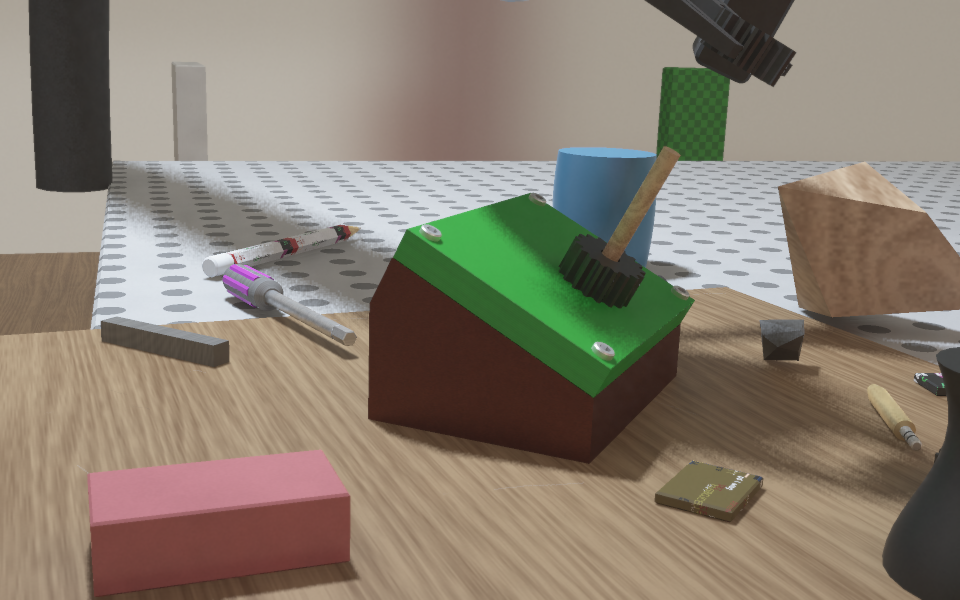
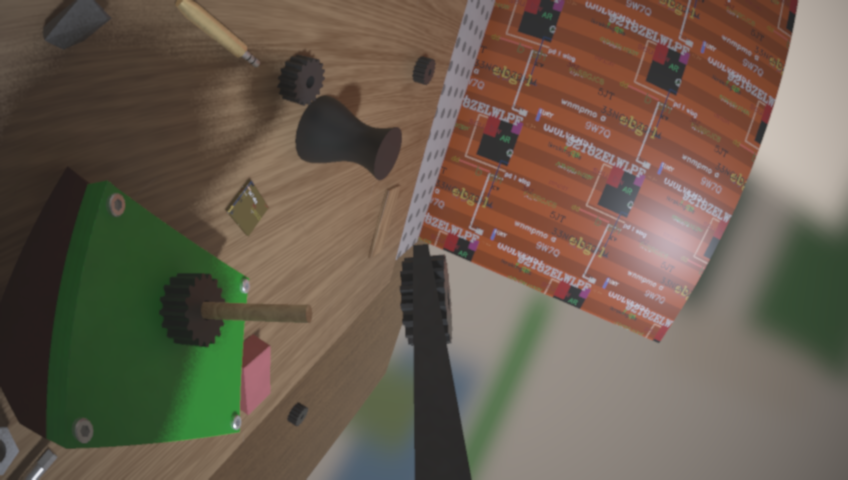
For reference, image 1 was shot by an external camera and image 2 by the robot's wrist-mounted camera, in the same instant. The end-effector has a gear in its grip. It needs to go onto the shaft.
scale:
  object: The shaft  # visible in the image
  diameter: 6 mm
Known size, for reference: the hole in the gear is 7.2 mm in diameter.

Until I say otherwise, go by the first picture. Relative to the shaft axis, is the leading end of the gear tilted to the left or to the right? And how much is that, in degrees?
left, 2.3°

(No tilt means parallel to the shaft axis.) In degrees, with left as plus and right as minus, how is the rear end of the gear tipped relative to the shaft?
-2.3°

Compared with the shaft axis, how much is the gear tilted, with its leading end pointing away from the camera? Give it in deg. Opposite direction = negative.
-4.5

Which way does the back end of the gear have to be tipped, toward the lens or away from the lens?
Toward the lens

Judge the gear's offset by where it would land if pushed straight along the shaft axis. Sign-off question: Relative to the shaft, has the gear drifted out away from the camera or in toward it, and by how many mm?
Out away from the camera, 3.2 mm

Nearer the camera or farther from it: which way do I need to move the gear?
Nearer the camera.
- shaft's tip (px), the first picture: (672, 151)
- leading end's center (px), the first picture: (736, 64)
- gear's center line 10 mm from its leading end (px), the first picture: (755, 35)
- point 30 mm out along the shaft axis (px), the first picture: (721, 66)
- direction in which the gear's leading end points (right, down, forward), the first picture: [-0.49, 0.81, 0.32]
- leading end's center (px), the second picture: (408, 301)
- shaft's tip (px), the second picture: (309, 313)
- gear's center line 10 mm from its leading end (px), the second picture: (441, 299)
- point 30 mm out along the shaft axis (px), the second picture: (402, 313)
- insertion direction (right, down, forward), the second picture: [-1.00, 0.03, 0.04]
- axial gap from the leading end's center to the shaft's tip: 32.3 mm
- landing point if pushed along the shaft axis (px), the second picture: (305, 302)
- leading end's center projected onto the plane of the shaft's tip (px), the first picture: (683, 155)

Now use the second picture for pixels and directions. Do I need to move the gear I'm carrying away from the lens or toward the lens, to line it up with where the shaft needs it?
I need to move it away from the lens.
